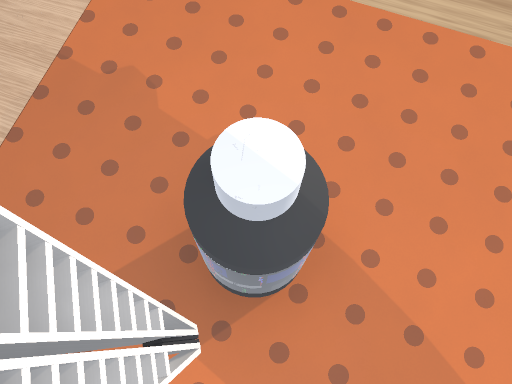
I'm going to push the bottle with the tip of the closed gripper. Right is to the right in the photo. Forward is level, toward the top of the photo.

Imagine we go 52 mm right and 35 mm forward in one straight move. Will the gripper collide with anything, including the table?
Yes
